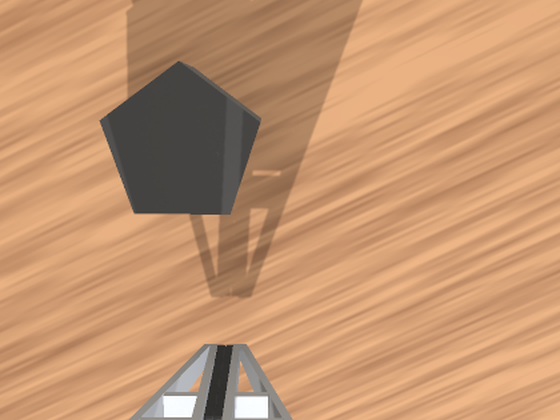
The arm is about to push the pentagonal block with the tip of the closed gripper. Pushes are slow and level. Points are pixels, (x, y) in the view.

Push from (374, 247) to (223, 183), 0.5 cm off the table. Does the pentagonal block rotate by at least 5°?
Yes

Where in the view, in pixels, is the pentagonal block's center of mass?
(188, 143)

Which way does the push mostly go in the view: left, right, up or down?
left
